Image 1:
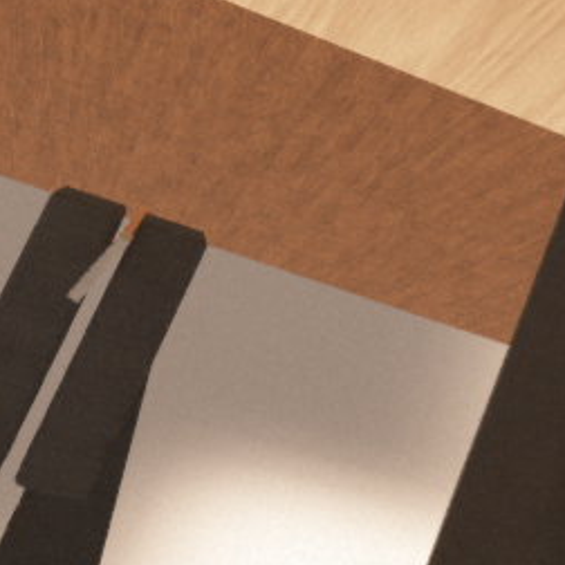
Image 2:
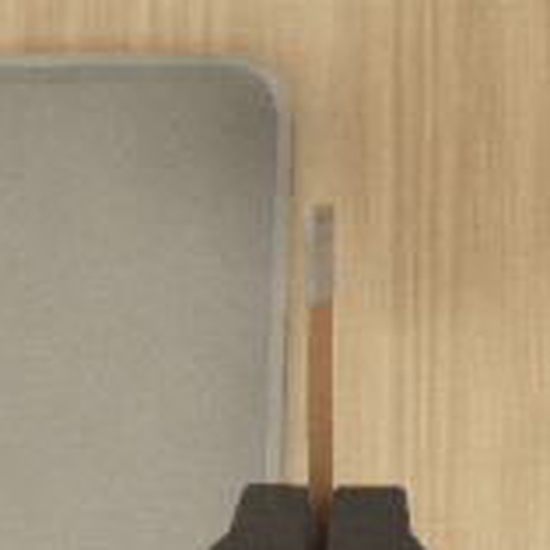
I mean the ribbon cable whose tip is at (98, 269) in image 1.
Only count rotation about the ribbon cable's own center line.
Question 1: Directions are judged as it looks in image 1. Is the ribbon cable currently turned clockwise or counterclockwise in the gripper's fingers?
Clockwise
